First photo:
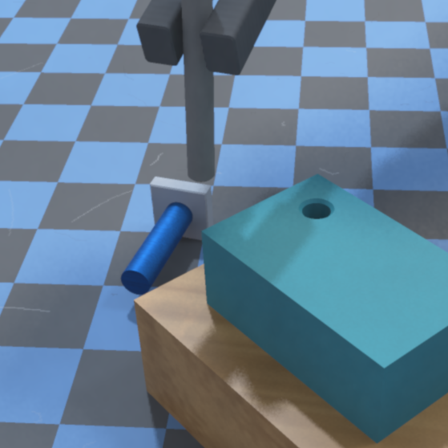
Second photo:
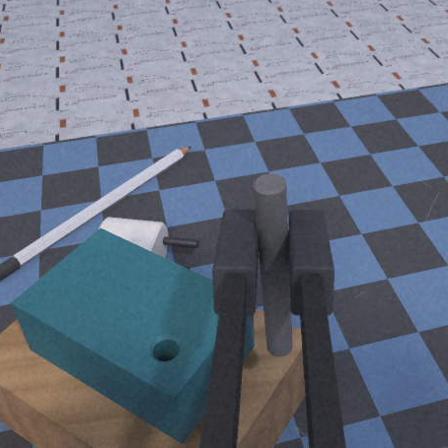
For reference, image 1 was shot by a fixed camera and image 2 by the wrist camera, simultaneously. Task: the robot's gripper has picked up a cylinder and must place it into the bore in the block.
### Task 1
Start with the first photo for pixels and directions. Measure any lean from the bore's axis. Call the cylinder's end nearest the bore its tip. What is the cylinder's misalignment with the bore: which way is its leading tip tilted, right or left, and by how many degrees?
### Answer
Left, 2 degrees
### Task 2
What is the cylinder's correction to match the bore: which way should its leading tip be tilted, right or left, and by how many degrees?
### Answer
Right, 2 degrees
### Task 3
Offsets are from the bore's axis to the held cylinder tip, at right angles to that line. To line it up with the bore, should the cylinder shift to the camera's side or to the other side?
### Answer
the camera's side
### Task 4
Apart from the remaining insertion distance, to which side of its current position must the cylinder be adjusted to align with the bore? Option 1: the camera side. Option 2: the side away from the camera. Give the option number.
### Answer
1
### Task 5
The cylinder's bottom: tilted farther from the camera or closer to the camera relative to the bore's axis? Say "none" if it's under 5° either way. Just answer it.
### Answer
none
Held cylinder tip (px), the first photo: (201, 175)
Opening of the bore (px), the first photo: (316, 208)
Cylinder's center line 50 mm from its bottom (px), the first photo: (197, 15)
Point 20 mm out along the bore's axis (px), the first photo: (317, 148)
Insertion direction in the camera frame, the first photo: [0.02, 0.77, 0.63]
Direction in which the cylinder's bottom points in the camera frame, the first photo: [-0.02, 0.76, 0.65]
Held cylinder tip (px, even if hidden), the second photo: (279, 347)
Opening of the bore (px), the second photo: (165, 348)
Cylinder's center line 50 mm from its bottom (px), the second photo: (272, 229)
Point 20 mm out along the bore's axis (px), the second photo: (158, 307)
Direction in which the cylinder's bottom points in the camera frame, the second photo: [0.05, 0.78, 0.62]
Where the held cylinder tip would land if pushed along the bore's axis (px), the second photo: (279, 352)
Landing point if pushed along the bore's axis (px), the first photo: (201, 183)
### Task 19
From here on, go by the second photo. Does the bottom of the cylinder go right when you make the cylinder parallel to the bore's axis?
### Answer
No
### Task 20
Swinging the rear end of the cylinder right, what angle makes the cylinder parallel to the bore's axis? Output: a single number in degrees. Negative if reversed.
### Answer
3
